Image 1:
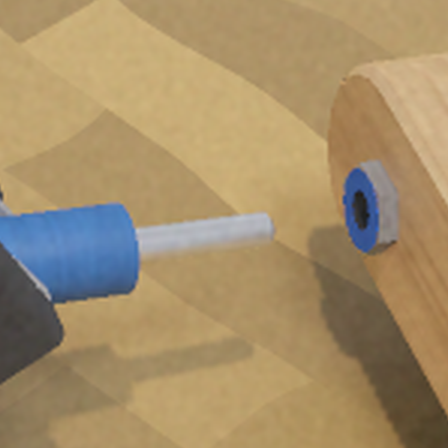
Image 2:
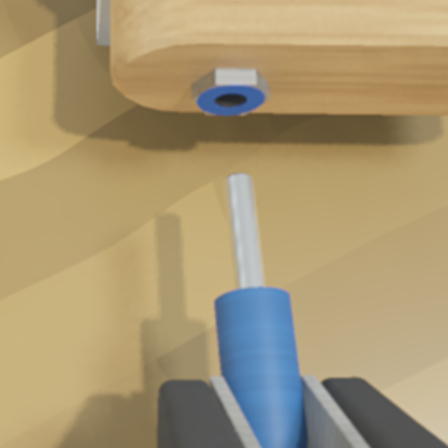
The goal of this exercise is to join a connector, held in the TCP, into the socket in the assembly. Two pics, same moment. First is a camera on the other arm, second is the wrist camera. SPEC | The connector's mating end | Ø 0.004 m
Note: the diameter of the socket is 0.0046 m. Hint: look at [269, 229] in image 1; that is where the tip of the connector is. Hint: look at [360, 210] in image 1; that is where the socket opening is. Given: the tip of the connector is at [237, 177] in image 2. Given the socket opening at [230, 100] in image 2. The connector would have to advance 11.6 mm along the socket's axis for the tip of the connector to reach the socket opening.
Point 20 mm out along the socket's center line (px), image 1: [197, 235]
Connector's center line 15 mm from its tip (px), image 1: [147, 245]
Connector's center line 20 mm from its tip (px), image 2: [253, 314]
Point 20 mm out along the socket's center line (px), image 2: [235, 234]
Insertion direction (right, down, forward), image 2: [0.03, -0.95, 0.32]
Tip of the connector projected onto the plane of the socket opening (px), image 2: [234, 100]
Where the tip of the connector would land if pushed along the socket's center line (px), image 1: [362, 214]
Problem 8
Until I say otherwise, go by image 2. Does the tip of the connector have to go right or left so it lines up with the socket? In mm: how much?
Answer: Left, 1 mm
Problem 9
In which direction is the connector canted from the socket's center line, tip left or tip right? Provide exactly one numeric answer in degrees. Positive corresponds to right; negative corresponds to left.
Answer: -4
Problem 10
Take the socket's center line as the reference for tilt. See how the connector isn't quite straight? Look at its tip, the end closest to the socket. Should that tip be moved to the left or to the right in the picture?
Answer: Right
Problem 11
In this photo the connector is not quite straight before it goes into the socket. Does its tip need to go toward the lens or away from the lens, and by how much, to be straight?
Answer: Toward the lens, 4°
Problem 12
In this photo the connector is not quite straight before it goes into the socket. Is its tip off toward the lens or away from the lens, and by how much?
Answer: Away from the lens, 4°
